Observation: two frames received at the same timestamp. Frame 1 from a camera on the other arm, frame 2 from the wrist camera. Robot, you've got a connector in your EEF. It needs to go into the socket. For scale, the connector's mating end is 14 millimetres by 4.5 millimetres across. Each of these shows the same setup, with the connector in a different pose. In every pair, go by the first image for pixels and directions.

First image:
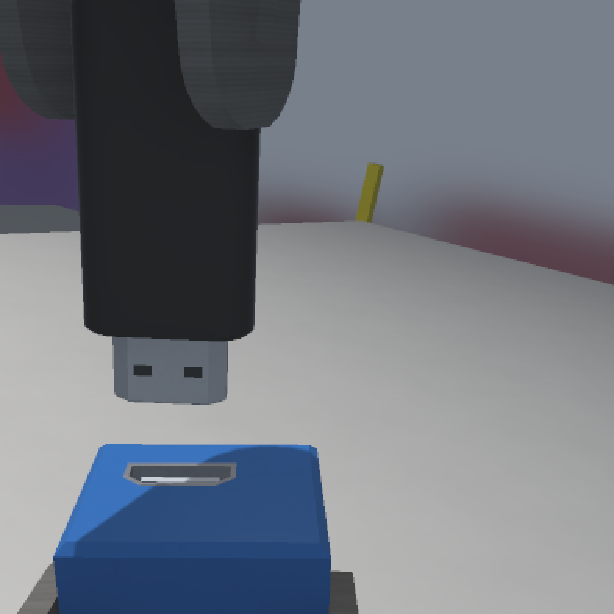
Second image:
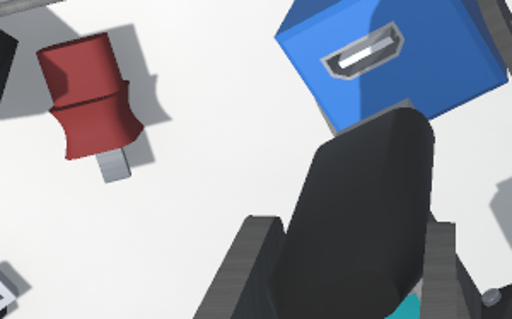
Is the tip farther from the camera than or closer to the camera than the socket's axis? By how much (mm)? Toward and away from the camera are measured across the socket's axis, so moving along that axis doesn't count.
Closer, 7.5 mm

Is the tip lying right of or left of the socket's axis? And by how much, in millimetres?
Left, 0.8 mm

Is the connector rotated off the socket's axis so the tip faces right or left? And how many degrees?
Left, 2 degrees

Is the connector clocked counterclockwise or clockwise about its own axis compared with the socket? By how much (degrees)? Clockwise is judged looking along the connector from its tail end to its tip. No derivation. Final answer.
Clockwise, 1 degree
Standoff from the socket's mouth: 15.3 mm

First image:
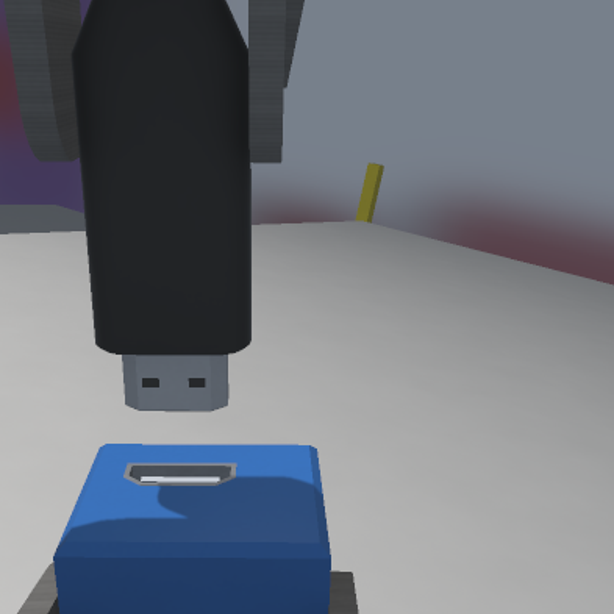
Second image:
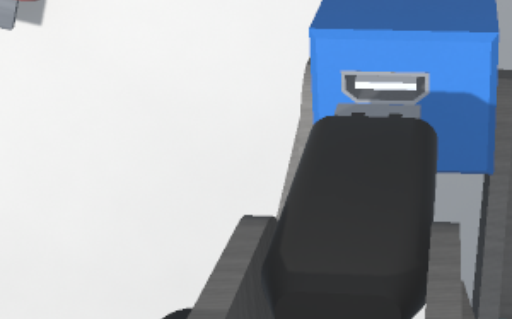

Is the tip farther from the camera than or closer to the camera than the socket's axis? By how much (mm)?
0.0 mm

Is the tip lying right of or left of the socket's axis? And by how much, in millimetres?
0.0 mm

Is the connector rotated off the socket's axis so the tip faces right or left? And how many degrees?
0 degrees

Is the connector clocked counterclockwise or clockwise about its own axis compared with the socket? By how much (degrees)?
0 degrees
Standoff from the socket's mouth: 10.8 mm

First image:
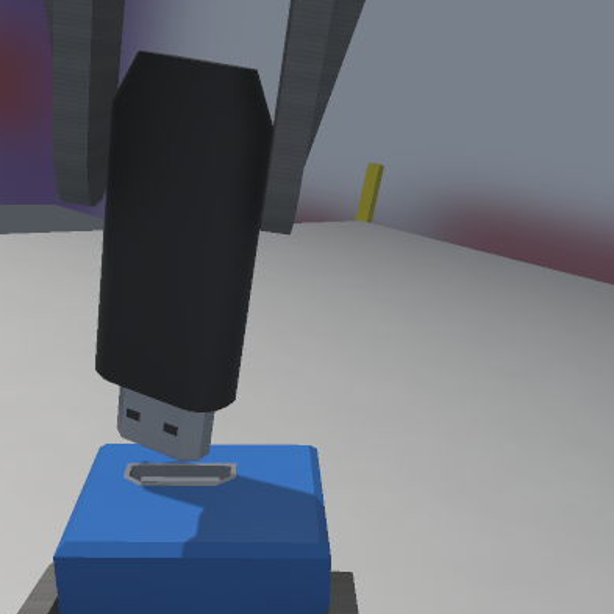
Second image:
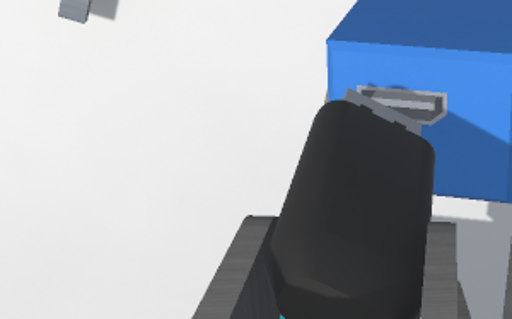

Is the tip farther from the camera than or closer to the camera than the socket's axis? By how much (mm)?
Farther, 0.6 mm

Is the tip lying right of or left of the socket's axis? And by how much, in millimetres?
Left, 2.8 mm

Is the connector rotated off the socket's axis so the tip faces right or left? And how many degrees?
Left, 8 degrees

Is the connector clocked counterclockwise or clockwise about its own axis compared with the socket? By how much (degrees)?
Clockwise, 28 degrees
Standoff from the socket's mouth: 4.8 mm

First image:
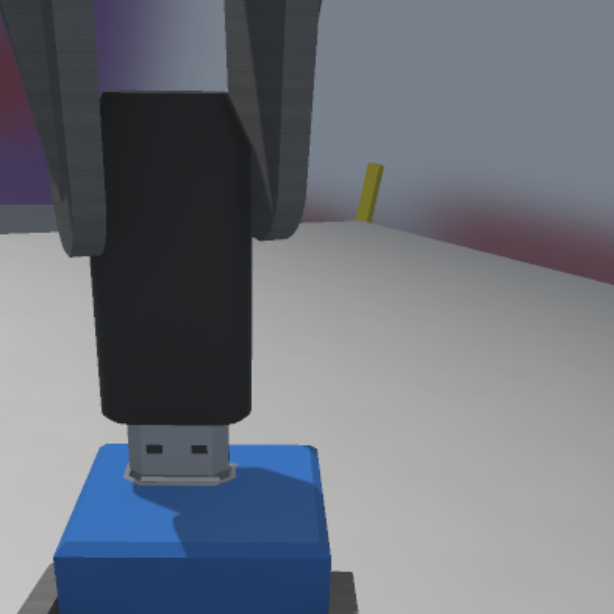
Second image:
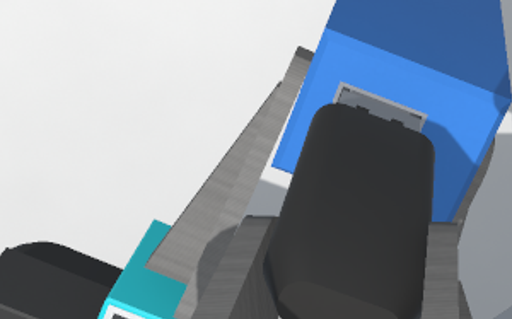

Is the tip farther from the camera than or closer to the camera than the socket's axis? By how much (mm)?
Farther, 0.2 mm

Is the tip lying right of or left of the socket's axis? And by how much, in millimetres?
0.0 mm

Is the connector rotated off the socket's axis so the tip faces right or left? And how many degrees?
0 degrees

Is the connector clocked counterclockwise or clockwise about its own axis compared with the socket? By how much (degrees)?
0 degrees
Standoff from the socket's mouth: 0.8 mm

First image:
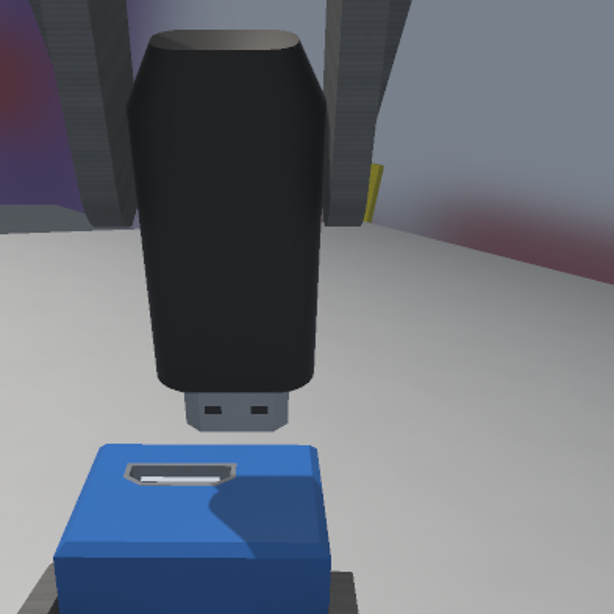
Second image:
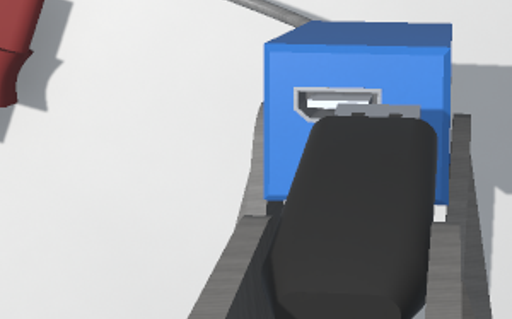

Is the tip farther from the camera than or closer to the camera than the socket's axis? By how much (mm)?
Closer, 0.7 mm

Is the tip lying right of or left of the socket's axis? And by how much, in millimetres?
Right, 8.3 mm

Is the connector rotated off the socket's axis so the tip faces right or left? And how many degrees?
Right, 2 degrees

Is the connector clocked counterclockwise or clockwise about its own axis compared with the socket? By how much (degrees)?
0 degrees
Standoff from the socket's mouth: 8.3 mm
